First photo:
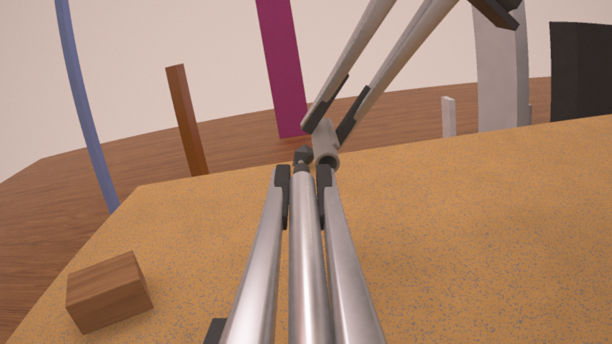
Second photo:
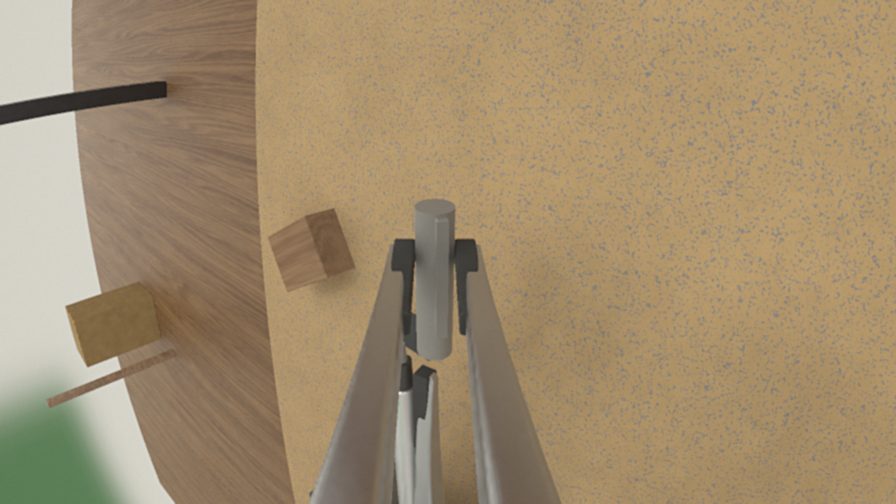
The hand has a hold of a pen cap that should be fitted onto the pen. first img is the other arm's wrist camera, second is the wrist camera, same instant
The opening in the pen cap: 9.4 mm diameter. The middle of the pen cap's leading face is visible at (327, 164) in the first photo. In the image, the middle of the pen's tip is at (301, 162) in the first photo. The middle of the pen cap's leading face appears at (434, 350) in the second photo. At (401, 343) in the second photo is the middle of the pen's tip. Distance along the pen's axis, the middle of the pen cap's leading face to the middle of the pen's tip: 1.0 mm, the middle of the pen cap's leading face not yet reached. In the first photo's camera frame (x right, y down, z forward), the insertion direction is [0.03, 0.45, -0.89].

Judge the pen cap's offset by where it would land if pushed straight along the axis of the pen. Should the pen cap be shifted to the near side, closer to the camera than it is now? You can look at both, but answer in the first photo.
Yes
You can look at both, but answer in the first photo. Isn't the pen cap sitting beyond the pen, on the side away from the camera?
Yes
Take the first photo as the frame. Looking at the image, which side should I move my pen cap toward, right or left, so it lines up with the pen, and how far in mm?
Left, 12.7 mm
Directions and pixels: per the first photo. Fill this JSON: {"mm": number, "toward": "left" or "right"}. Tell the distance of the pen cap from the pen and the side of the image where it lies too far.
{"mm": 12.7, "toward": "right"}
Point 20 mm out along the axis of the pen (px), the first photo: (300, 146)
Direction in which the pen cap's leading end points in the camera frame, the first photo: [0.03, 0.45, -0.89]
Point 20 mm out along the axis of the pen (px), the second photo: (399, 296)
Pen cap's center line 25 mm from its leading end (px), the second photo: (434, 289)
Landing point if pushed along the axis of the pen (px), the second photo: (434, 352)
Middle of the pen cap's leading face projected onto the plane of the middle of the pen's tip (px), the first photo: (327, 165)
